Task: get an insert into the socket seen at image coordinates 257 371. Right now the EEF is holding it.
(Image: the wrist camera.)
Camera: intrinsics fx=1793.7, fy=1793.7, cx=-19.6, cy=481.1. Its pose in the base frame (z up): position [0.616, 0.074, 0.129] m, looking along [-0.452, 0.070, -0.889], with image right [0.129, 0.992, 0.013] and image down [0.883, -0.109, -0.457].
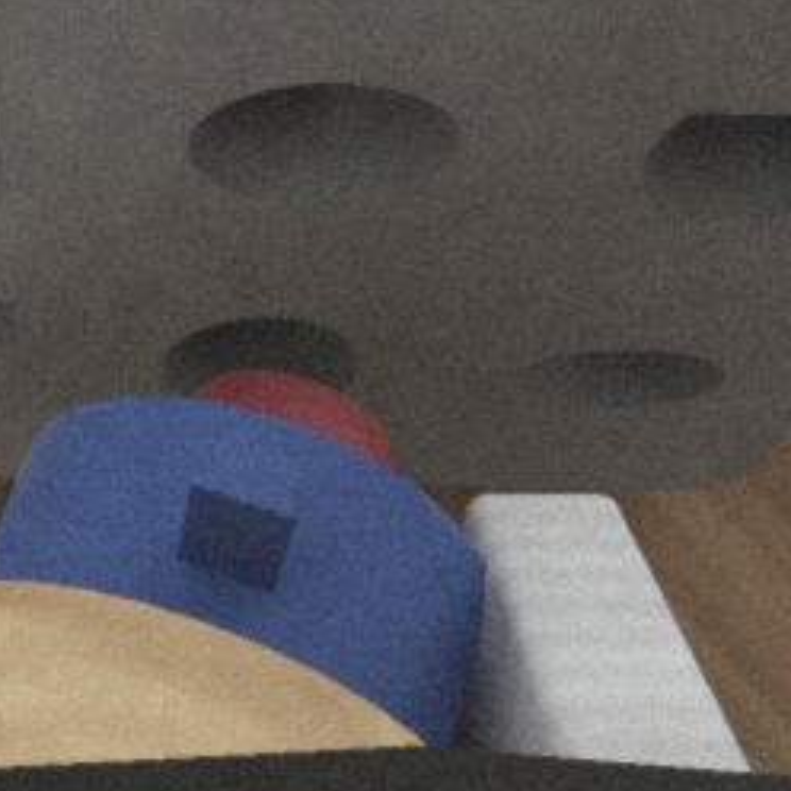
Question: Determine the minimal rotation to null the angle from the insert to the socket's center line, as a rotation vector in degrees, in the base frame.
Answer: [0, 0, 21]
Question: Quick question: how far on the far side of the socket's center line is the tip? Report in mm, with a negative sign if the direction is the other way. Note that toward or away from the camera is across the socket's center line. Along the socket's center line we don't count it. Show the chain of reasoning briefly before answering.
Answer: Tip at (292, 431), socket at (257, 371)
Gap along the axis ≈ 11.2 mm
Pushed straight in, it lands at (281, 267)
Its miss has a component of 100.9 px towards the camera
Scale that way ≈ 8.42 px/mm
Offset = 100.9 / 8.42 = 12.0 mm
Answer: -12.0
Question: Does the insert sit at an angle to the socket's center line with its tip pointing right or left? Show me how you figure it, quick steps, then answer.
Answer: Tip at (292, 431)
20 mm back along its center line: (177, 738)
If it were straight, that would be at (314, 766)
The difference has a component of 134.6 px left
At about 19.26 px/mm, that's 134.6 / 19.26 = 7.0 mm
Its back end leans asin(7.0 / 20) = 20° that way, so its tip points right
Answer: right
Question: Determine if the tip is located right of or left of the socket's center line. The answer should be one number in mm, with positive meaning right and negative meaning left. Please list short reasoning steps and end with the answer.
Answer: Tip at (292, 431), socket at (257, 371)
Gap along the axis ≈ 11.2 mm
Pushed straight in, it lands at (281, 267)
Its miss has a component of 30.0 px right
Scale that way ≈ 16.03 px/mm
Offset = 30.0 / 16.03 = 1.9 mm
Answer: 1.9
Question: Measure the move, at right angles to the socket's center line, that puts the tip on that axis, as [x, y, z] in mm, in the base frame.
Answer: [0.1, 0.4, -12.1]
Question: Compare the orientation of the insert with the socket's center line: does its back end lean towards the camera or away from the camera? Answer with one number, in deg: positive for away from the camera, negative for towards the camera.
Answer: -4
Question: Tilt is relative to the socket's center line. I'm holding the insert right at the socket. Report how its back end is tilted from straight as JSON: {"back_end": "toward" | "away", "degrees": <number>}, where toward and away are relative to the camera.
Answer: {"back_end": "toward", "degrees": 4}
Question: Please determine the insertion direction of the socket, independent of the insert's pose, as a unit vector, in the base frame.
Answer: [-0.99, 0.15, 0.00]
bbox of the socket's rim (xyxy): [157, 317, 358, 419]
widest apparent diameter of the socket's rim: 201 px
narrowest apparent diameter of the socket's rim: 101 px
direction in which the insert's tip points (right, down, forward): [0.38, -0.82, 0.43]
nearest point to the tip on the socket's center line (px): (266, 523)
